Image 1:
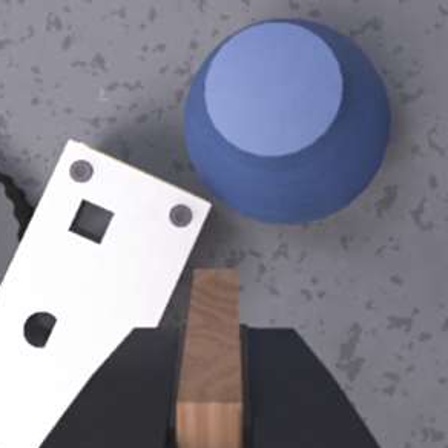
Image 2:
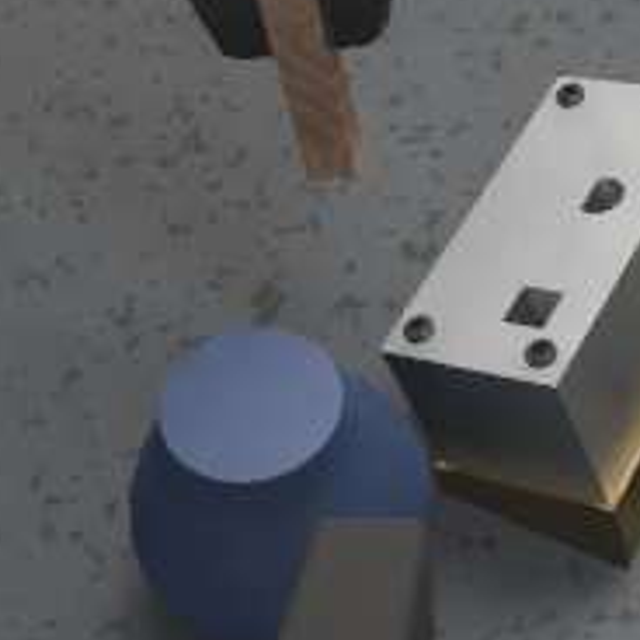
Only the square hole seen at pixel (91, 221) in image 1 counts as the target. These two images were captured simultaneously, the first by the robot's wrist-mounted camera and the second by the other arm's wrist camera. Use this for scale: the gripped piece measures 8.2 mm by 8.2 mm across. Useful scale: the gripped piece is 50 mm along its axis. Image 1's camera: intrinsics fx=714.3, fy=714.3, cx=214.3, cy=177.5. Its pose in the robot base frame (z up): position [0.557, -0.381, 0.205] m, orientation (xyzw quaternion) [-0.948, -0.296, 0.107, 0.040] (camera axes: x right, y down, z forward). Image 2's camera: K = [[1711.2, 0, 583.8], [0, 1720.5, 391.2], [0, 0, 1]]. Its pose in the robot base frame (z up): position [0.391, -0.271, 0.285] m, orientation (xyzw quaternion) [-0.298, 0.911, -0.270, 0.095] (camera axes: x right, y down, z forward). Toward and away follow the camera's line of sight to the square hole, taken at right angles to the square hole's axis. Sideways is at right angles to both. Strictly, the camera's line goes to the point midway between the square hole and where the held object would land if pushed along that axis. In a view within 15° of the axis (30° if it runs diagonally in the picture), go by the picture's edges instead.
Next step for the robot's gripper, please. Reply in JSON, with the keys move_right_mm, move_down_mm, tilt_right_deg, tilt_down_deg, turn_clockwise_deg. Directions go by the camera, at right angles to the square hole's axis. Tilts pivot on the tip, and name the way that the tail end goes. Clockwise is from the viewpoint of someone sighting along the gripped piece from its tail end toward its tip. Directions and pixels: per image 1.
{"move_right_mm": -26.2, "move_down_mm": -11.8, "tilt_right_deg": 6, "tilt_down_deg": -14, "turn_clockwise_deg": 25}
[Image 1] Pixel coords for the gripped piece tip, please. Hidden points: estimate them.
(215, 288)
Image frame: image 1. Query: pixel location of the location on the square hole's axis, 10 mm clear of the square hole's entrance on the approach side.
(87, 223)
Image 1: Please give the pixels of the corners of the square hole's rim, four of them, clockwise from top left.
(82, 197), (115, 212), (100, 245), (66, 230)
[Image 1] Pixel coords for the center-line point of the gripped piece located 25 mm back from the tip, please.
(213, 345)
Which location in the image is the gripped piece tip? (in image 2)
(338, 168)
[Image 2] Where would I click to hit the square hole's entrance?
(533, 307)
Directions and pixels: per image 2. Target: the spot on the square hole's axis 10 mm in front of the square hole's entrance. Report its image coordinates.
(515, 267)
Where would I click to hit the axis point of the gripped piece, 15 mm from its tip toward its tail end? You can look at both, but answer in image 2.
(316, 87)
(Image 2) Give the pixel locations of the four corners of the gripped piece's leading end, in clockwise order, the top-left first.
(322, 160), (363, 156), (354, 177), (313, 181)
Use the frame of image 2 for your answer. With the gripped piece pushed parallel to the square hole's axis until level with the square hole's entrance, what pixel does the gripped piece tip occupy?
(398, 282)
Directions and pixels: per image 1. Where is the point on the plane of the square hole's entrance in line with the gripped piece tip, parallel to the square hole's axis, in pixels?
(204, 271)
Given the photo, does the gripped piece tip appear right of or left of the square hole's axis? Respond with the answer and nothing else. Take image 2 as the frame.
Left
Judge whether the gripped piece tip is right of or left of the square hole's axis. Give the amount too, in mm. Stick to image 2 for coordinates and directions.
19.3 mm left
